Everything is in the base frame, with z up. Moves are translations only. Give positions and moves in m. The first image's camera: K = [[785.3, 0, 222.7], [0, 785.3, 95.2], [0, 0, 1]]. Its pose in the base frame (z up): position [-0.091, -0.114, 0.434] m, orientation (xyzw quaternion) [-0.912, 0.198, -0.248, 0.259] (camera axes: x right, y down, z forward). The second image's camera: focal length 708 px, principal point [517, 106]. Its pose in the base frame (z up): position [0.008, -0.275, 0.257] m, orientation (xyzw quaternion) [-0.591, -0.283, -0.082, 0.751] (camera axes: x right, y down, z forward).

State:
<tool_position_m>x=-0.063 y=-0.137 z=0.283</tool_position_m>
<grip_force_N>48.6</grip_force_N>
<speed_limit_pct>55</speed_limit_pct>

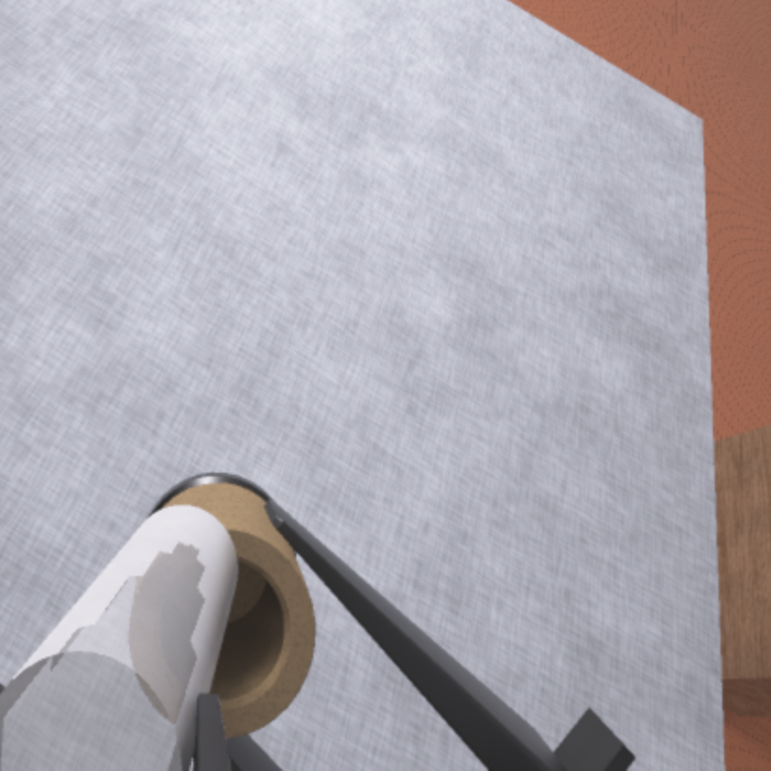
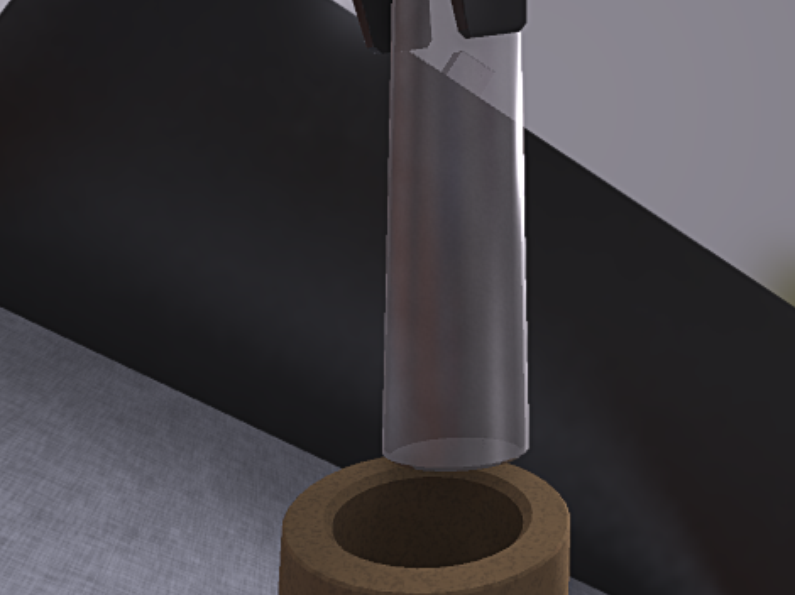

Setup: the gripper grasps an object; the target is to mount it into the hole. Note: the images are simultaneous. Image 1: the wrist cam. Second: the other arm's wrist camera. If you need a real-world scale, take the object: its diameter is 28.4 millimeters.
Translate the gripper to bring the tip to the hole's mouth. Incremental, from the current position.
x=0.004 y=-0.018 z=-0.005
